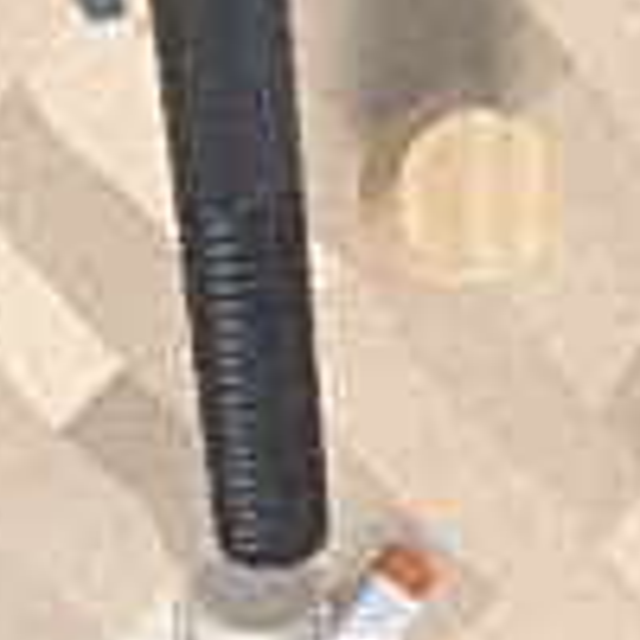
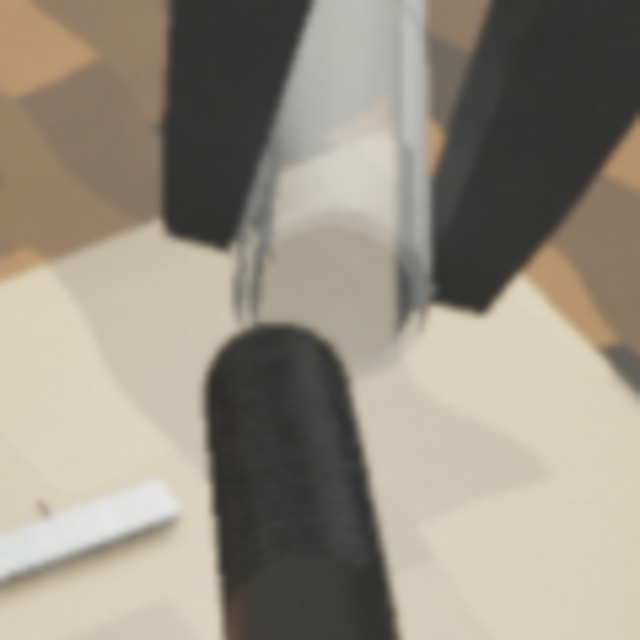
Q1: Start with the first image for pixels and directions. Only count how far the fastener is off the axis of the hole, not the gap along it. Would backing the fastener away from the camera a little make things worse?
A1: Yes

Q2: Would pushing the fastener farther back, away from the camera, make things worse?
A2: Yes

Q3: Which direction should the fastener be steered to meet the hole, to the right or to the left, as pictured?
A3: It should be steered to the left.

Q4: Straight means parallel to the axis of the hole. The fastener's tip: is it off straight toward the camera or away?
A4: Away, by 6°.

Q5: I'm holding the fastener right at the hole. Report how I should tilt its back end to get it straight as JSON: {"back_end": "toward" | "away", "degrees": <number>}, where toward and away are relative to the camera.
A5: {"back_end": "away", "degrees": 6}

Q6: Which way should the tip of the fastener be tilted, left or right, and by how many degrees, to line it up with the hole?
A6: Left, 4 degrees

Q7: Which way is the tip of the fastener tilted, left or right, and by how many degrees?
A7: Right, 4 degrees
